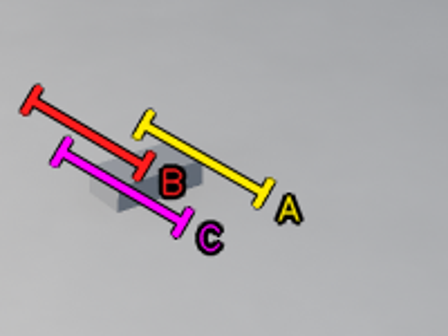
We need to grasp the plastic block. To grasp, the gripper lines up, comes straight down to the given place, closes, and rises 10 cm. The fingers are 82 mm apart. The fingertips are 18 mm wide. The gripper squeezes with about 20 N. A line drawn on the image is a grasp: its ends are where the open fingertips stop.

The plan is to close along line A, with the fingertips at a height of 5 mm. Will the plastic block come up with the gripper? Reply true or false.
false
